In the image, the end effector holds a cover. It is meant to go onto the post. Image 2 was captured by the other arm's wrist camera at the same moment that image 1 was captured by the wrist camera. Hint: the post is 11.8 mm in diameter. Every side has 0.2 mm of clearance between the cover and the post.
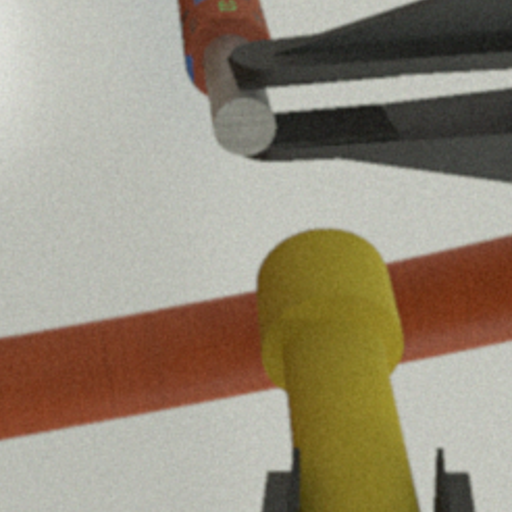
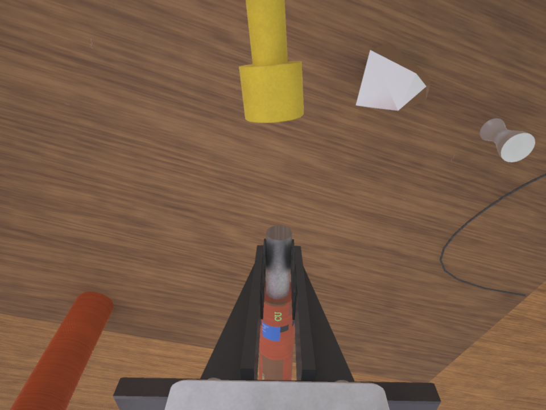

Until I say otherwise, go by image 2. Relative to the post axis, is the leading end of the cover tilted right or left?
Right
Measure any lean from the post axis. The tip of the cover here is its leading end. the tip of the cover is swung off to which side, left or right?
right
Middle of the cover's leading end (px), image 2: (274, 116)
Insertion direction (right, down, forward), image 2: [-0.02, 0.88, 0.48]
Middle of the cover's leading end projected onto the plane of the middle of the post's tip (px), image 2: (272, 242)
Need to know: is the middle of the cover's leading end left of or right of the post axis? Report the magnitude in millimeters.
3 mm left
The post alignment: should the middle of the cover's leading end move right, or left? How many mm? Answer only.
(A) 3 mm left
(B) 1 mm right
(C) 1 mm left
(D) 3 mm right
D
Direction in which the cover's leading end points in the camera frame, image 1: [-0.13, -0.62, 0.77]
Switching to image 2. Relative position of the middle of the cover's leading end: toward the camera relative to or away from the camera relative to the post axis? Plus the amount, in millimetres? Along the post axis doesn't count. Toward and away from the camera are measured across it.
7 mm toward
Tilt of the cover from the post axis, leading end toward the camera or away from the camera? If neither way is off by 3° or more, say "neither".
neither
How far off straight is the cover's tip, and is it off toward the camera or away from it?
2°, toward the camera
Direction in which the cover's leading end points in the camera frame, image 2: [0.08, 0.89, 0.45]
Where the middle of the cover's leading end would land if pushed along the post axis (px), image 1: (283, 138)
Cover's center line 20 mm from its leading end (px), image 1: (335, 365)
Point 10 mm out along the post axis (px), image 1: (248, 149)
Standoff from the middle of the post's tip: 53 mm
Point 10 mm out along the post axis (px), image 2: (279, 213)
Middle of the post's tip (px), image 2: (279, 232)
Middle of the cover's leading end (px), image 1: (321, 281)
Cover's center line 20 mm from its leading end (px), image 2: (269, 53)
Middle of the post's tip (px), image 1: (244, 127)
